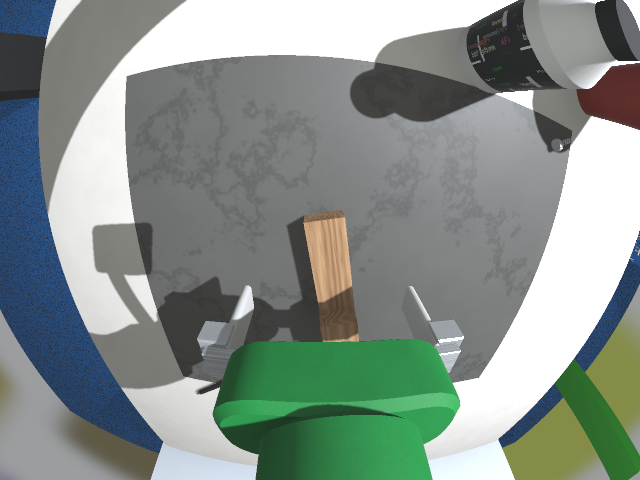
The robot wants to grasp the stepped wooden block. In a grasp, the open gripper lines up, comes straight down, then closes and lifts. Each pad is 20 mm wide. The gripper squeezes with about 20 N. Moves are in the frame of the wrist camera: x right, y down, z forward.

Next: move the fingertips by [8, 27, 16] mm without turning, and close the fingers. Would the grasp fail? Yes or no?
Yes
